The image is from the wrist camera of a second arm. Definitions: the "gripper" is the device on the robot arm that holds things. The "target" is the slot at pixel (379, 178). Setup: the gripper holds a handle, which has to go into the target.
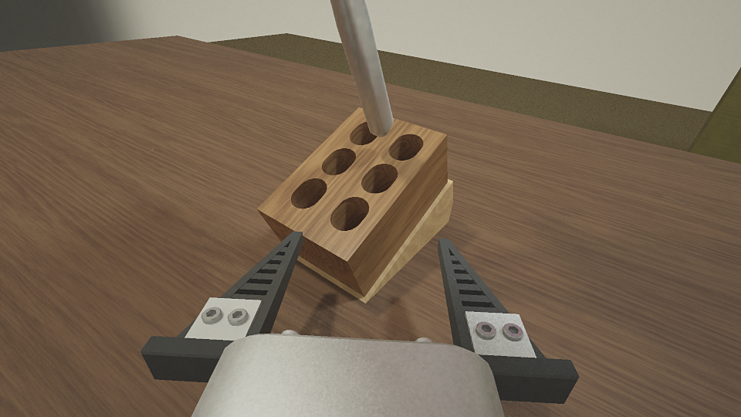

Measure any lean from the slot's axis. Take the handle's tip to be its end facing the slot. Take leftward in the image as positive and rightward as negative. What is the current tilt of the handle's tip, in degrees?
-3°

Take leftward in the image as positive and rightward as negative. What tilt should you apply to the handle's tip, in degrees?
3°

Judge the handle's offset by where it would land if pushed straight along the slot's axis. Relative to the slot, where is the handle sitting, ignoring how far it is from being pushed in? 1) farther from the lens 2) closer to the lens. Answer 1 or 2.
1

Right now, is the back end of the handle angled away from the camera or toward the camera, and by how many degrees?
Toward the camera, 2 degrees

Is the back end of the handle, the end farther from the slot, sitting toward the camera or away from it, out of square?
Toward the camera

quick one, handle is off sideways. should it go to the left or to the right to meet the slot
to the left
